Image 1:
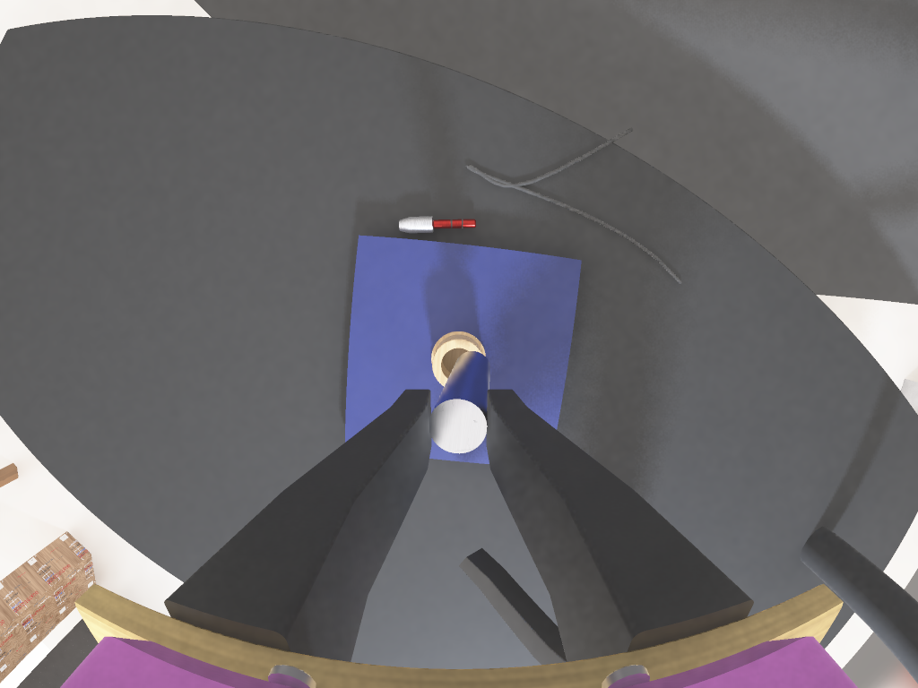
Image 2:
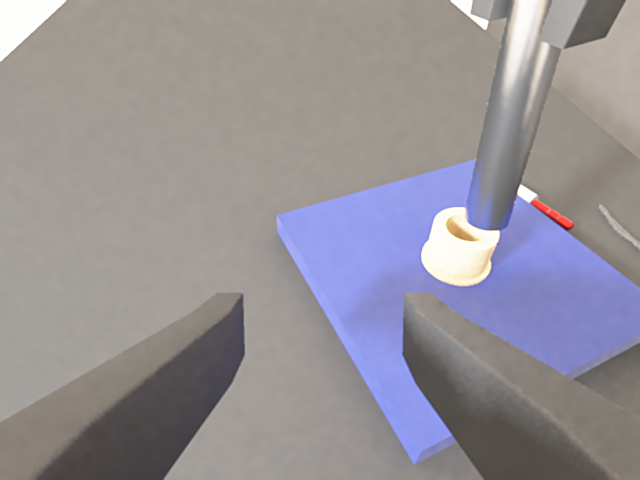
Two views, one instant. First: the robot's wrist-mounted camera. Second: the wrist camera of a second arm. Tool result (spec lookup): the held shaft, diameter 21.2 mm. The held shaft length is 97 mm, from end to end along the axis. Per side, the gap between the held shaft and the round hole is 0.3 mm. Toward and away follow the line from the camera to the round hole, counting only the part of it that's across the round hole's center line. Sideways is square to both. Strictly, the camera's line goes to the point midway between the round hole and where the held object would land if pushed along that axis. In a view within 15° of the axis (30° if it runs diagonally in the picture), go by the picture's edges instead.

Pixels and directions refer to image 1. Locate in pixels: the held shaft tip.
[472, 368]
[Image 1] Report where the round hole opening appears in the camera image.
[458, 365]
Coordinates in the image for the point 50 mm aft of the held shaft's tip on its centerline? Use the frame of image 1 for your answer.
[466, 391]
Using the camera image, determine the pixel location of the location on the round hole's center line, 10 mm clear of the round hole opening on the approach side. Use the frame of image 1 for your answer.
[458, 368]
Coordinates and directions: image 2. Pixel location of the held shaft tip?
[486, 218]
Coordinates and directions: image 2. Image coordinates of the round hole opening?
[466, 227]
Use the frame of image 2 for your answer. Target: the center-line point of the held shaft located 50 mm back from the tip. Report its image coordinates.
[511, 121]
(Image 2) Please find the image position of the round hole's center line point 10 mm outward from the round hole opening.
[471, 212]
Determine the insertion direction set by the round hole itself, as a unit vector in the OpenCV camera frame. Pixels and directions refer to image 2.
[-0.02, 0.72, 0.69]
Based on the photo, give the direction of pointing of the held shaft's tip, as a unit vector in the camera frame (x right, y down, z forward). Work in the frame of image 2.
[0.04, 0.77, 0.64]
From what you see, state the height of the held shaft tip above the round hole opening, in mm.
12 mm
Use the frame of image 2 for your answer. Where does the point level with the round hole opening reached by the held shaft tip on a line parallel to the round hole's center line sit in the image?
[479, 236]
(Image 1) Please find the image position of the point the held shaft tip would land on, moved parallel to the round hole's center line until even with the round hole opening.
[471, 364]
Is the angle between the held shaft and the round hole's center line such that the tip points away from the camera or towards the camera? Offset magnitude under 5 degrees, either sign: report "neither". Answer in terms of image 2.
neither
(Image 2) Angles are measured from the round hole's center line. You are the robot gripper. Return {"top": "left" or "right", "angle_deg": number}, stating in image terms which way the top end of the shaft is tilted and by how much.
{"top": "left", "angle_deg": 5}
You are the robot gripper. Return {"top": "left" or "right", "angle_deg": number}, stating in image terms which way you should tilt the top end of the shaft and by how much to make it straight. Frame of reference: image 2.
{"top": "right", "angle_deg": 5}
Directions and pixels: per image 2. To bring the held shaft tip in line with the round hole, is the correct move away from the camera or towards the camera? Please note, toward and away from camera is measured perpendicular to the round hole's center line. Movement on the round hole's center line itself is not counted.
Away
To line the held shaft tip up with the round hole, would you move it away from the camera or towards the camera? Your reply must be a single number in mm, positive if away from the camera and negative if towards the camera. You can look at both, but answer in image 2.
4
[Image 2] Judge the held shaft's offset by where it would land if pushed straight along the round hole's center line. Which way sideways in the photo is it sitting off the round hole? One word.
right
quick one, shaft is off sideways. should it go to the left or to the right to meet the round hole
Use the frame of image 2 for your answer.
to the left
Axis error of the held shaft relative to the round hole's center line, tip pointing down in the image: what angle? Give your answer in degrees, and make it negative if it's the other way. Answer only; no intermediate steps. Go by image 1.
-1
